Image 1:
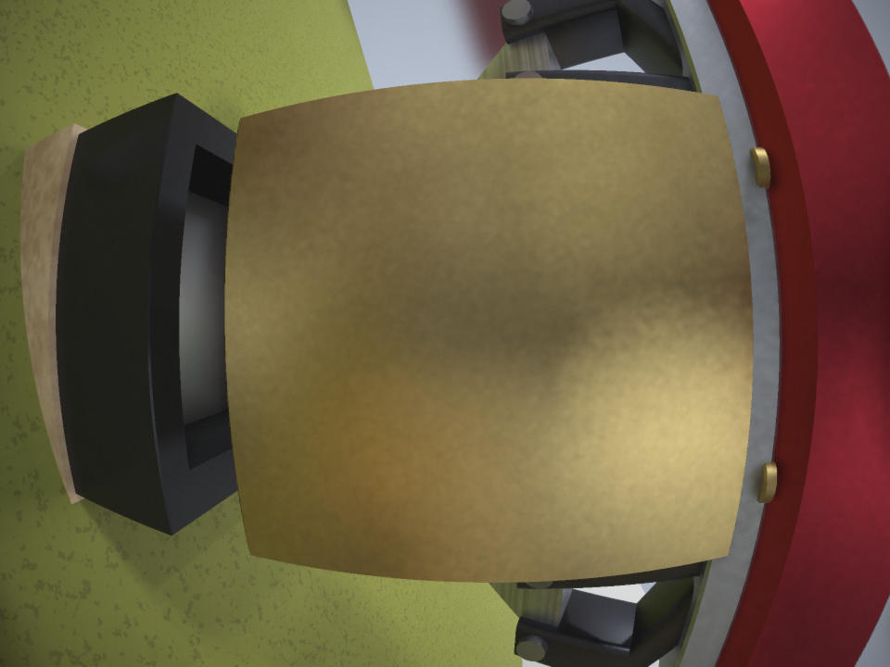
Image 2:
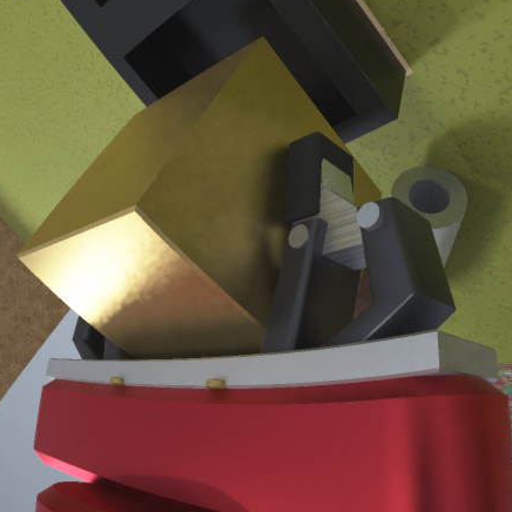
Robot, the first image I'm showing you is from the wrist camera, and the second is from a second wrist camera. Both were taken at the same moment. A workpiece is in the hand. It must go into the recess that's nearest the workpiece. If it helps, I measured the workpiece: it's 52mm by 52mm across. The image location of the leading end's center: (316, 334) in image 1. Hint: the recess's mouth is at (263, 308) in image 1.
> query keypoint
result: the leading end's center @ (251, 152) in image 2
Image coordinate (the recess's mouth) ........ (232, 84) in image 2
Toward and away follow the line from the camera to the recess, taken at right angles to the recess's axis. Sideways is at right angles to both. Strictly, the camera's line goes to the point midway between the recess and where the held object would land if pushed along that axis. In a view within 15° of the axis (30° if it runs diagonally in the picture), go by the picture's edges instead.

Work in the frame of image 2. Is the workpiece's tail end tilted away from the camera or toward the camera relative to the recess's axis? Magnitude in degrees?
away, 3 deg

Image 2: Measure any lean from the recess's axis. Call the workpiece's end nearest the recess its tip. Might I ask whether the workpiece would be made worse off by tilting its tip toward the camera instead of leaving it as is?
Yes

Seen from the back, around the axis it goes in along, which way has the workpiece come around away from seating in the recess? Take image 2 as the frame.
Clockwise

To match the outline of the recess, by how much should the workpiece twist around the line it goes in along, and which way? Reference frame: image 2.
Anticlockwise, 2°.

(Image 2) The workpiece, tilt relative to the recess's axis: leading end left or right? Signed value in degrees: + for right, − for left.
+1

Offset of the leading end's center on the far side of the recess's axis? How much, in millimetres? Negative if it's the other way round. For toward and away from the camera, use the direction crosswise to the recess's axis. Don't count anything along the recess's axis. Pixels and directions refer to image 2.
+1.2

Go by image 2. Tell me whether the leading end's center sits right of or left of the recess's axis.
right

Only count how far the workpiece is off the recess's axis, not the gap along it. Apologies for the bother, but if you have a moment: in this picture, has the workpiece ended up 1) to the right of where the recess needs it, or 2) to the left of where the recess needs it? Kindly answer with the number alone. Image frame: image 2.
1
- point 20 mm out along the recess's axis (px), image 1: (348, 309)
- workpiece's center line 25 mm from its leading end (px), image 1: (467, 331)
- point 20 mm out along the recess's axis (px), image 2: (205, 120)
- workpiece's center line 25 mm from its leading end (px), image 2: (215, 217)
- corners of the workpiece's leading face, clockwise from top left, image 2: (137, 114), (263, 38), (379, 190), (245, 234)
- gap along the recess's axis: 19.4 mm
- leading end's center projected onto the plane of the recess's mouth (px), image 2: (272, 114)
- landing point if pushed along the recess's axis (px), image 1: (223, 331)
